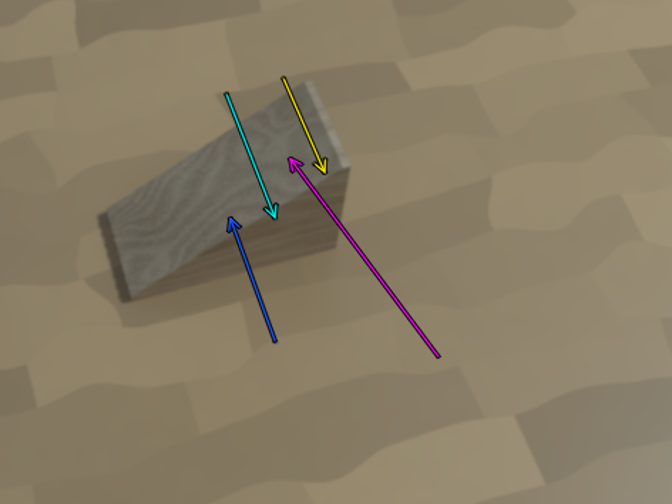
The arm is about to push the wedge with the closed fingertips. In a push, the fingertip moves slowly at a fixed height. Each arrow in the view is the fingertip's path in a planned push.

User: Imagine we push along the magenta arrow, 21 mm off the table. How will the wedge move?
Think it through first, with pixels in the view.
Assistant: The push goes from [438, 356] to [290, 158].
In the view, it goes mostly up.
The center of mass is at [250, 197]. Projected to the push's height, it's at [250, 181].
The push's line passes right of the center of mass.
Pushing up, right of the center of mass, turns it counterclockwise.
Answer: It slides, and turns counterclockwise by about 40° (seen from above).
